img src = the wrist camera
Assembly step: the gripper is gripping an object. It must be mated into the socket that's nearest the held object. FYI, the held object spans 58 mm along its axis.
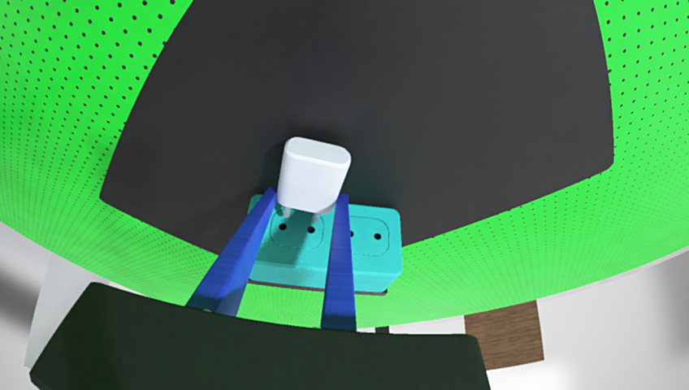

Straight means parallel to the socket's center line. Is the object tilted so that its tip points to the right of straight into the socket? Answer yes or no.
no
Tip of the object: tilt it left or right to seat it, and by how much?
Right by 7°
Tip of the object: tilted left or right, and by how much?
Left by 7°
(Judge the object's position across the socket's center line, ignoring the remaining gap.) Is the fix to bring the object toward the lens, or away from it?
Toward the lens, 3.3 mm.
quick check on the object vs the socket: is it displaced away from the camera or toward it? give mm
away from the camera, 3.3 mm
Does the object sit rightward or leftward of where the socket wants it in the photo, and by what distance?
Rightward, 2.0 mm
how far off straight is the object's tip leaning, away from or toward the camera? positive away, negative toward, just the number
-8°
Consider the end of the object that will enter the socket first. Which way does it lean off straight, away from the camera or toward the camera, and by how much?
Toward the camera, 8°
